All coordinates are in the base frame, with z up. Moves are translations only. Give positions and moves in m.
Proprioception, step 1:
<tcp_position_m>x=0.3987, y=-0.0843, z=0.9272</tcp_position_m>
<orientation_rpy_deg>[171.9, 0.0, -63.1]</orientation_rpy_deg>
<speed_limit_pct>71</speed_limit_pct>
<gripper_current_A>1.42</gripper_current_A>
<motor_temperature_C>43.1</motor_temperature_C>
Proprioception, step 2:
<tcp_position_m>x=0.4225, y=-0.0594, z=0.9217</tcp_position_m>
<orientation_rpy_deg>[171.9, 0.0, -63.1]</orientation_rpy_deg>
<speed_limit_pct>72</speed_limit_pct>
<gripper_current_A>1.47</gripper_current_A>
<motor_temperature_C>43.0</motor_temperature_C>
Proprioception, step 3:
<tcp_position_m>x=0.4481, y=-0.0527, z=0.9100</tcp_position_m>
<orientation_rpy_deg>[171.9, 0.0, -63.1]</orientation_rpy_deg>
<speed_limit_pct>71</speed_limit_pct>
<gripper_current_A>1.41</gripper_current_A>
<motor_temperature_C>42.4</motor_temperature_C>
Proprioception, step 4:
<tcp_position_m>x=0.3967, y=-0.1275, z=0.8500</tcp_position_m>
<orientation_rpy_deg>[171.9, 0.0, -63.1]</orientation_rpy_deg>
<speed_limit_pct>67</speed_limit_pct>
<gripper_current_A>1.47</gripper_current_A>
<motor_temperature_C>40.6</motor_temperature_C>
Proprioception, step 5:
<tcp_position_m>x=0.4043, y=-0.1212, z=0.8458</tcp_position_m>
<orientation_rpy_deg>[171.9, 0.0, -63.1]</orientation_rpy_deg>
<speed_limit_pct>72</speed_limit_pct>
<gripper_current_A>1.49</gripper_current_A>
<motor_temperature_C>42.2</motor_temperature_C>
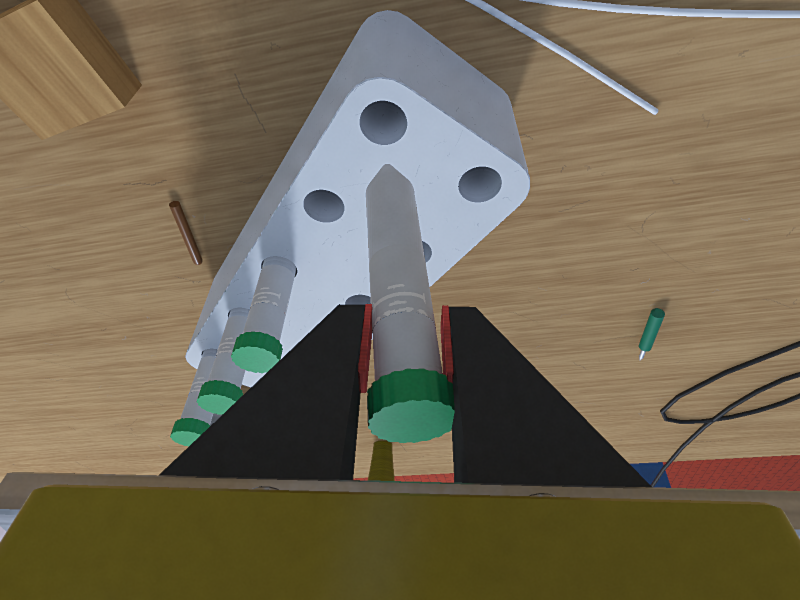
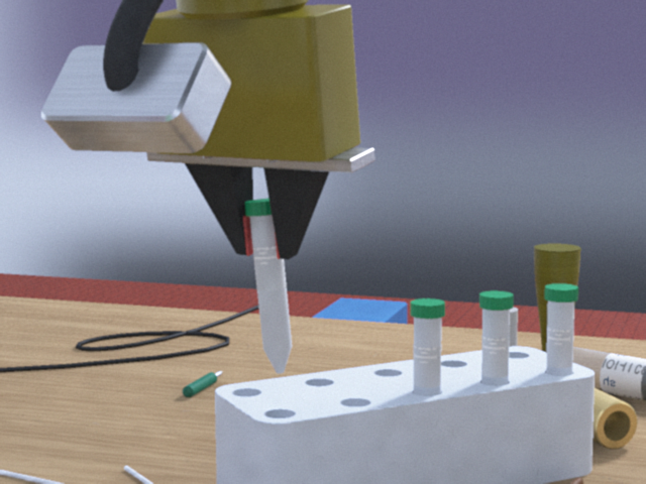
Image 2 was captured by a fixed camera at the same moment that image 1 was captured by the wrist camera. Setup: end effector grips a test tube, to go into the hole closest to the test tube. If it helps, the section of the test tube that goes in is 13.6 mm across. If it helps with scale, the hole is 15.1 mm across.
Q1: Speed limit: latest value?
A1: 72%
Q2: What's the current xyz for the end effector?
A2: x=0.4043, y=-0.1212, z=0.8458
